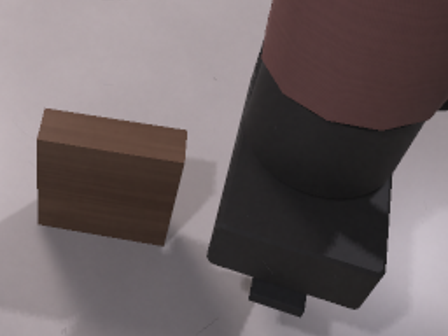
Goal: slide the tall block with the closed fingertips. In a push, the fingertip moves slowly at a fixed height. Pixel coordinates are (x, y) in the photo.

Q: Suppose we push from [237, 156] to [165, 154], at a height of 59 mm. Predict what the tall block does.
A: It slides along with almost no turn.
